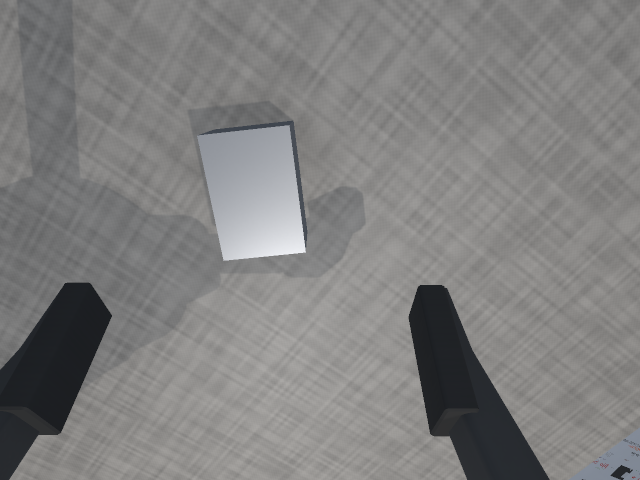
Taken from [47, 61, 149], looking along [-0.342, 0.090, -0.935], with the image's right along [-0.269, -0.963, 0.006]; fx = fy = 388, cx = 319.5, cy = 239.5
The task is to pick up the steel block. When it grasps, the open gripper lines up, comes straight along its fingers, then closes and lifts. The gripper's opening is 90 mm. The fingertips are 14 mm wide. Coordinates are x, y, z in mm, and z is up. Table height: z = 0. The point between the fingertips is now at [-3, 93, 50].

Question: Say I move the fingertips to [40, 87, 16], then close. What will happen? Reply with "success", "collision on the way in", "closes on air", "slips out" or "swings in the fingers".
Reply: success

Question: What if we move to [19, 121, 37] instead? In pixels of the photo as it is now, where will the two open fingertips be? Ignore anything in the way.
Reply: [10, 238] and [302, 241]

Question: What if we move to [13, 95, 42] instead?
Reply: [87, 242] and [392, 244]

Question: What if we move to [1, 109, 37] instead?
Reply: [73, 280] and [354, 282]

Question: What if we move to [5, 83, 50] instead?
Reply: [122, 265] and [442, 267]

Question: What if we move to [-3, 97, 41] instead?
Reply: [105, 289] and [393, 291]

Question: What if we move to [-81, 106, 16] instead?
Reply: [197, 417] and [400, 418]

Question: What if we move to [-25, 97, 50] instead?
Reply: [124, 361] and [414, 363]

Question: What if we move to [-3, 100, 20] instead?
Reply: [129, 263] and [376, 264]
